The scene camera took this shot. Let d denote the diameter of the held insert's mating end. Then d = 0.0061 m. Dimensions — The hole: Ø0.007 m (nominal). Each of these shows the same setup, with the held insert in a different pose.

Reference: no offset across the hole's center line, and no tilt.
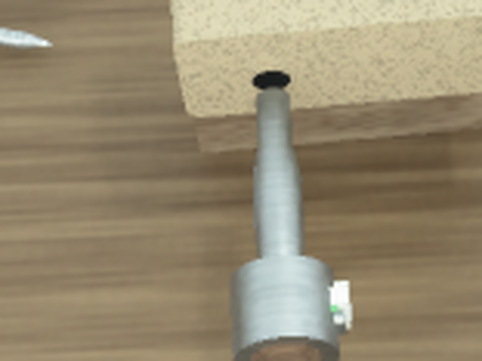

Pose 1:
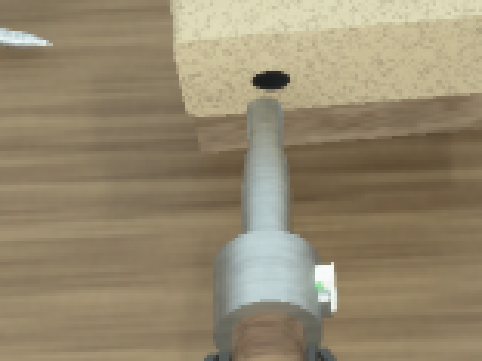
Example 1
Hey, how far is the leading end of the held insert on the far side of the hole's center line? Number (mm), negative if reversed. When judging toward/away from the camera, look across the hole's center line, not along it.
0.1
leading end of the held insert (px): (264, 107)

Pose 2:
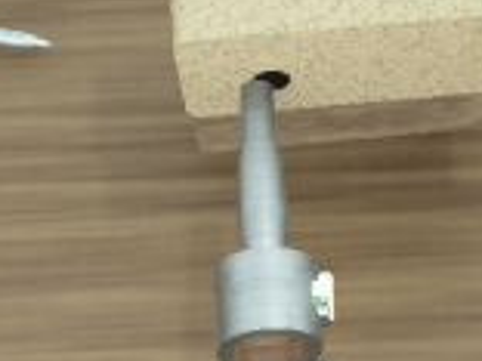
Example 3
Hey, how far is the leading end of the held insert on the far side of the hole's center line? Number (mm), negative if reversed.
-0.1
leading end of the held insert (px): (256, 88)

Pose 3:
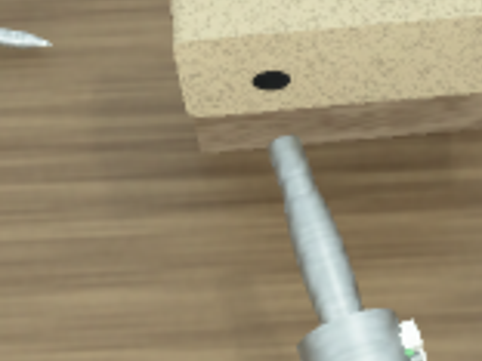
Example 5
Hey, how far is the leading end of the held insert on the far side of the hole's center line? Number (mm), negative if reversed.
-0.1
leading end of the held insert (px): (283, 142)

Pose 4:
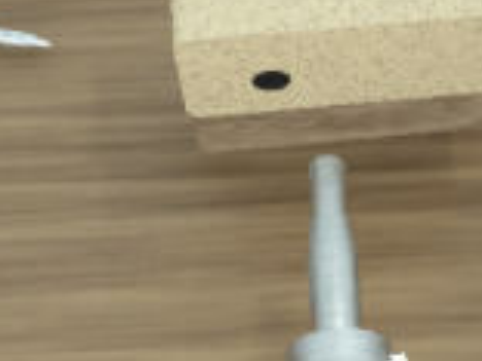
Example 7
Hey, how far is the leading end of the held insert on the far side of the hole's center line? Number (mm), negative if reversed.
0.0
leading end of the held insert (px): (326, 163)

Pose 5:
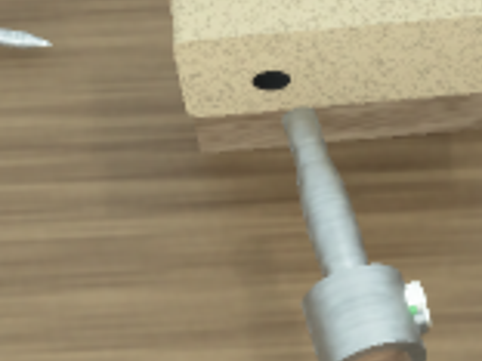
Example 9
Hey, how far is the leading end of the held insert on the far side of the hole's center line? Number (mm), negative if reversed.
1.4
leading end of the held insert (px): (298, 115)

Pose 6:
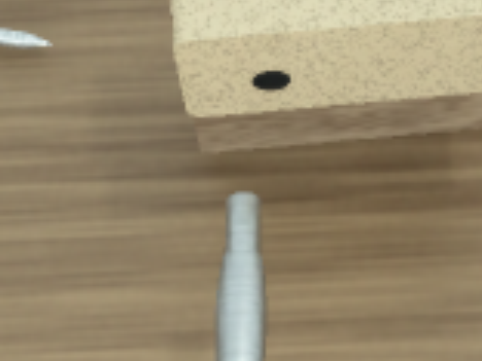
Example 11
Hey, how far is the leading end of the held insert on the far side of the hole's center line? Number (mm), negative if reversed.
0.4
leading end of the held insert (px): (243, 200)
